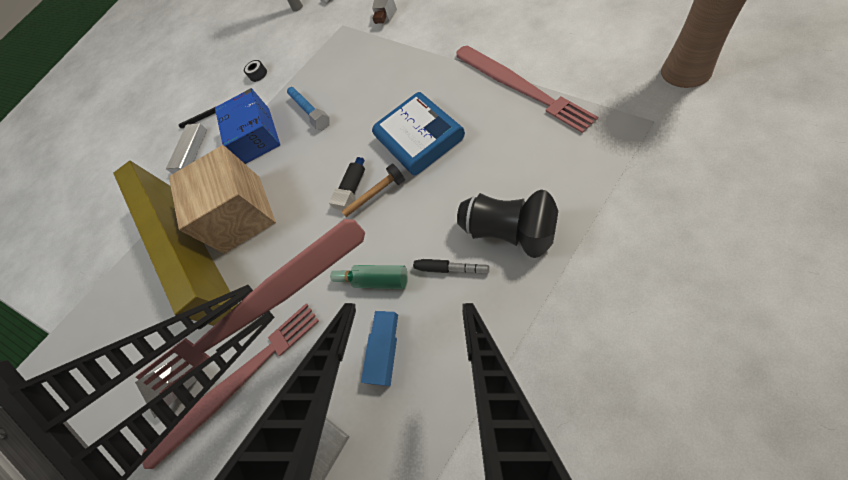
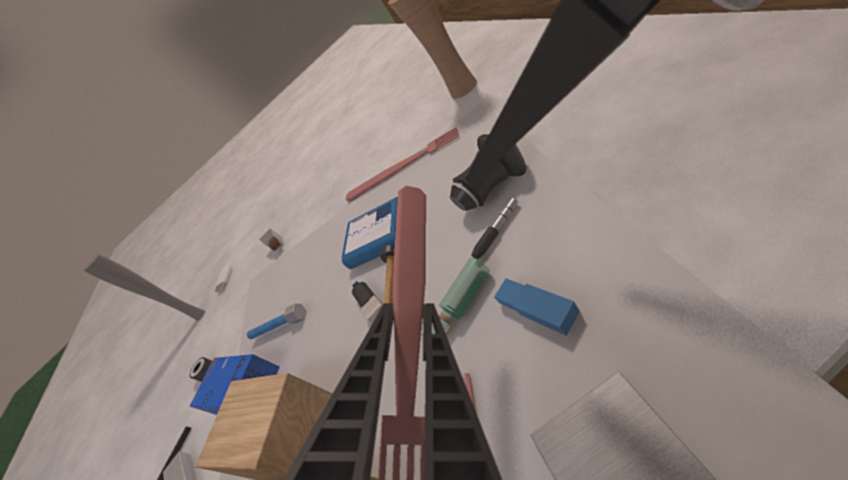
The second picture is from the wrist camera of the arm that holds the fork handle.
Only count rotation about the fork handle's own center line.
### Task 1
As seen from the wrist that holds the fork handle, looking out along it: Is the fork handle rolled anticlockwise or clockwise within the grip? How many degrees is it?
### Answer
Clockwise, 17 degrees

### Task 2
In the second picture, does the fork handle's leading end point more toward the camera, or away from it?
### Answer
Away
